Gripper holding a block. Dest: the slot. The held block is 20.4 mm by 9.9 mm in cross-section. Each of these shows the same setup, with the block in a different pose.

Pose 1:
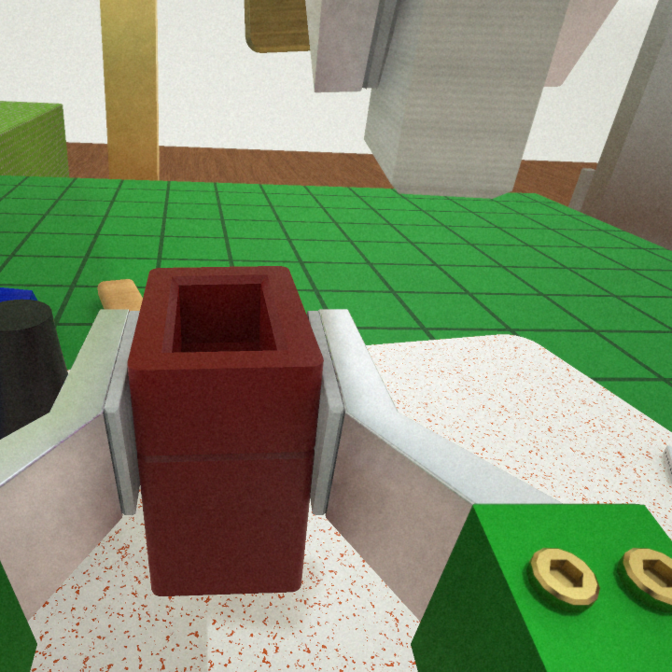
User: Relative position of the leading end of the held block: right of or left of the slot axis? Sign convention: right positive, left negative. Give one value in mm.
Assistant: 23.8

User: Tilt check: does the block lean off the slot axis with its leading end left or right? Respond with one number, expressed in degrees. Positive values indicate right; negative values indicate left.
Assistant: -2

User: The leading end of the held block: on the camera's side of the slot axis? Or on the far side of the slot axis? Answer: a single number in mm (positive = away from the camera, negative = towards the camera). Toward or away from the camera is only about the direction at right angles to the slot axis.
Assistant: -19.8

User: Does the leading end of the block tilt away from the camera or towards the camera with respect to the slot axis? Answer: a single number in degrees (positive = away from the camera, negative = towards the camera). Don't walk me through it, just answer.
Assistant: 2

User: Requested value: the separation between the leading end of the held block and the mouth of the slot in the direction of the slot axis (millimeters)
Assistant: 26.3 mm

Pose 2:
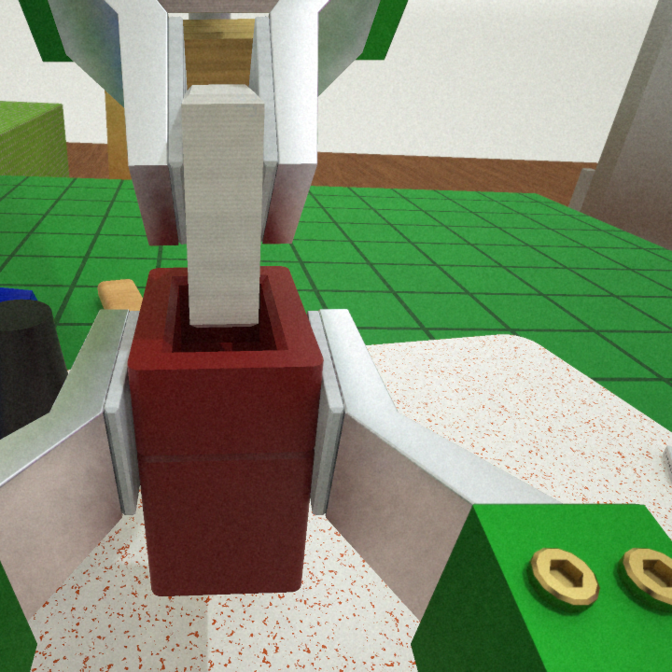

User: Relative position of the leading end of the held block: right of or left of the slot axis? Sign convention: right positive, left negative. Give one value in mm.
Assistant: 0.0

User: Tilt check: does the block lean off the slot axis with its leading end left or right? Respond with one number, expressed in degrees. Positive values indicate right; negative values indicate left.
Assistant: 0

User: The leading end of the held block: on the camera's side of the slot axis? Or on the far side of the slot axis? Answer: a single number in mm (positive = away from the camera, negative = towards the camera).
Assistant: 0.0

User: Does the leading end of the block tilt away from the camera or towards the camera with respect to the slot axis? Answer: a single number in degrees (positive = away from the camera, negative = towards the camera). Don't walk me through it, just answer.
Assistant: 0

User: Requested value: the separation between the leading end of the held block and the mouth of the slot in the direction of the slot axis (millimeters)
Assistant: 1.3 mm
